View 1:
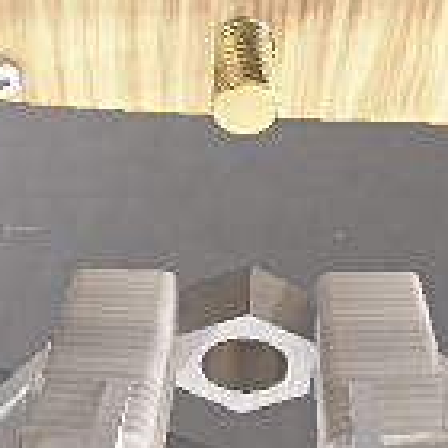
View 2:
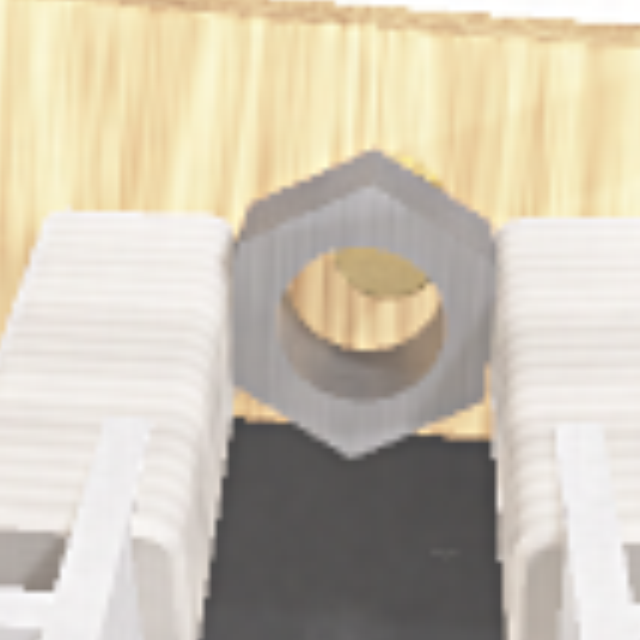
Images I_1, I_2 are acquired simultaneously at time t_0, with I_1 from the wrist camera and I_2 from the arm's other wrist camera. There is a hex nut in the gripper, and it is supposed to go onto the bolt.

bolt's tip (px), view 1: (244, 111)
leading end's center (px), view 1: (246, 315)
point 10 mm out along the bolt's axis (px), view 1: (244, 170)
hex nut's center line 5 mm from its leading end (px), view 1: (245, 352)
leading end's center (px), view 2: (365, 278)
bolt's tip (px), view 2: (387, 245)
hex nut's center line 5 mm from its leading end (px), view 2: (362, 312)
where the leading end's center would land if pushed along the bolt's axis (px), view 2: (386, 181)
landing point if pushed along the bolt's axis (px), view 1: (246, 139)

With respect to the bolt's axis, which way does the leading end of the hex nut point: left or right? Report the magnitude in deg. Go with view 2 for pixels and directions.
left, 1.4 deg

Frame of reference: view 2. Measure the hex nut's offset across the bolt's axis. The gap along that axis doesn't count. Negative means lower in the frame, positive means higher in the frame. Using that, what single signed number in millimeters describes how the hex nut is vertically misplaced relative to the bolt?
+4.5 mm

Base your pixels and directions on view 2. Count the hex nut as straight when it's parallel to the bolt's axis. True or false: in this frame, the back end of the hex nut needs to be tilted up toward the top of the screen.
True

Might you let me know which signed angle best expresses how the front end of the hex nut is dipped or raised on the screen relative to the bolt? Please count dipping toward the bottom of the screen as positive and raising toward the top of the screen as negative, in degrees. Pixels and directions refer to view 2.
-6.1°
